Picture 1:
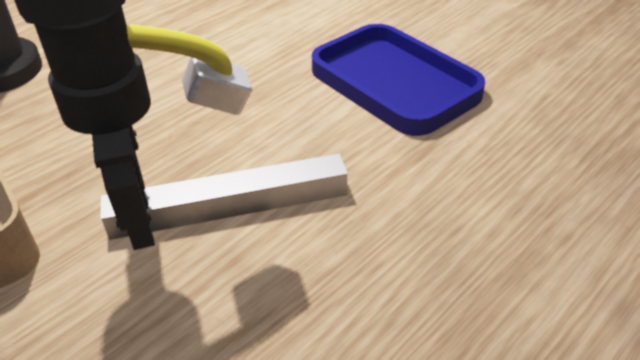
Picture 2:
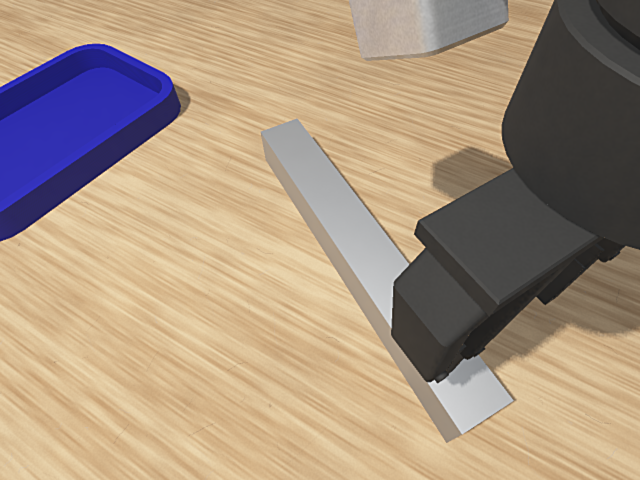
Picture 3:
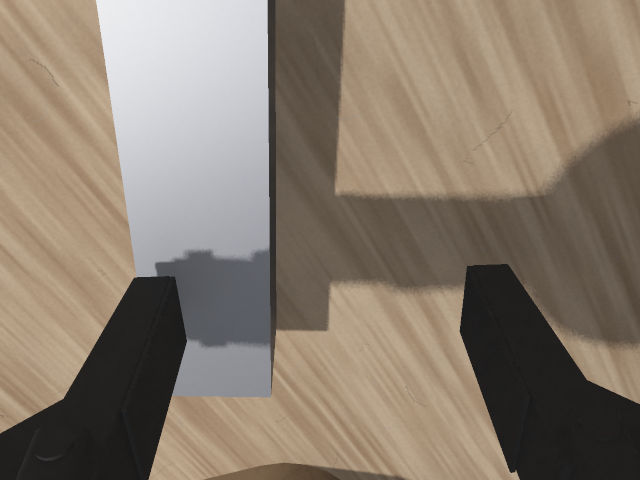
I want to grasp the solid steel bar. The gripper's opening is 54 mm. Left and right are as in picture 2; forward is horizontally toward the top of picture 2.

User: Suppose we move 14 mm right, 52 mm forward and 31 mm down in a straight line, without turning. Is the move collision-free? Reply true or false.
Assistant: false
